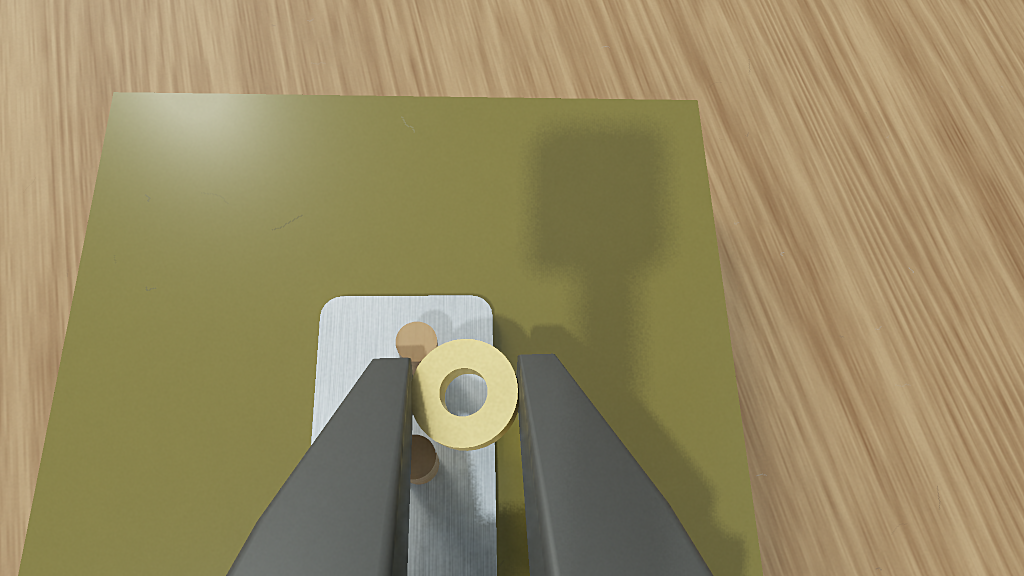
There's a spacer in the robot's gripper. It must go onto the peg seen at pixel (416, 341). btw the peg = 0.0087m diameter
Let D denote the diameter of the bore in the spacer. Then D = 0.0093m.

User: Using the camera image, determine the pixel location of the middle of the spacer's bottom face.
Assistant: [468, 397]
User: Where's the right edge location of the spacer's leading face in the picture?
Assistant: [520, 396]
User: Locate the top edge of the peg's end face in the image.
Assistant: [417, 321]
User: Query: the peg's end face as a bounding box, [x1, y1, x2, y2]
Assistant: [395, 321, 436, 361]
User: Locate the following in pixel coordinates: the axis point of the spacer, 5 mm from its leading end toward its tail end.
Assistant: [463, 392]
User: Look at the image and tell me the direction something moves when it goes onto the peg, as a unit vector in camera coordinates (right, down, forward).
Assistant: [-0.06, 0.33, 0.94]
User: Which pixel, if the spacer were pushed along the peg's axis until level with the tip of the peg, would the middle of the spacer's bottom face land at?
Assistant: [468, 400]
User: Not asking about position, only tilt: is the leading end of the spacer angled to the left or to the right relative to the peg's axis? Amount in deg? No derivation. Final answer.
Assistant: 9 deg right
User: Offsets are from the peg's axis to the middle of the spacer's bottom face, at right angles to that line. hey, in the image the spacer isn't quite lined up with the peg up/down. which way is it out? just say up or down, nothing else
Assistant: down
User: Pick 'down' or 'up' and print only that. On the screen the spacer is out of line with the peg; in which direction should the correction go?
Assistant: up
